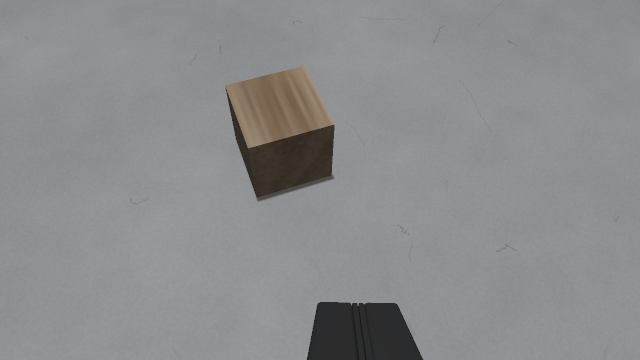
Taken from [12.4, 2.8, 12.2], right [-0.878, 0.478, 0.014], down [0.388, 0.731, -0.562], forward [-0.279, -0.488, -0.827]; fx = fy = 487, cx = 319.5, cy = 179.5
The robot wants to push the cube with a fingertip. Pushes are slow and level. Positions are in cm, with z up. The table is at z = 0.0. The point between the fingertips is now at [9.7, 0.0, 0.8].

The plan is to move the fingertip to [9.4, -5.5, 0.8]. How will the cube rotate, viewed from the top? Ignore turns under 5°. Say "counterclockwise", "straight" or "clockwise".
clockwise
